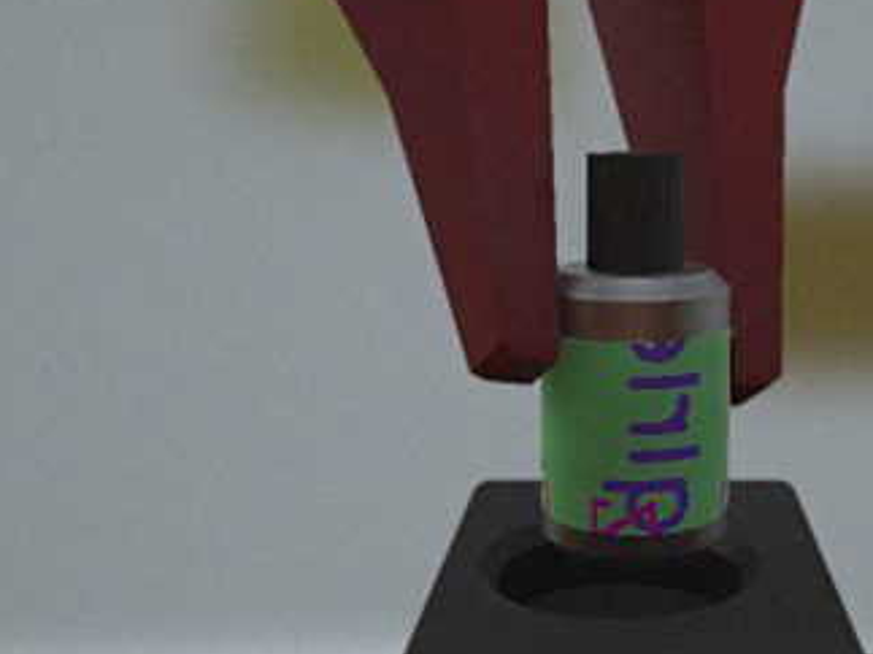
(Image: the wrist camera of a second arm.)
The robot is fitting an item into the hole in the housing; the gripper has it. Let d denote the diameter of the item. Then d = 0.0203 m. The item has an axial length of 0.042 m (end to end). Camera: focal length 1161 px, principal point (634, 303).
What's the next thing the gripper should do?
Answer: It's lined up and straight, so slide it straight in.

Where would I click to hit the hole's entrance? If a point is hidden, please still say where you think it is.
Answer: (619, 559)

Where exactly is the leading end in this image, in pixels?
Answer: (635, 541)

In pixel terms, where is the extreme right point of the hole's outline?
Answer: (741, 559)

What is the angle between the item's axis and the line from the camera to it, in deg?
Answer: 69 deg

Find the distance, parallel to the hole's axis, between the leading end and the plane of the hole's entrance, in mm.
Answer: 2 mm

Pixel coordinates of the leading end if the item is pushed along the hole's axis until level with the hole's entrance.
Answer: (635, 555)

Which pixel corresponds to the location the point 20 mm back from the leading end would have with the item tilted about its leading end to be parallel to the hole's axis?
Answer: (635, 363)
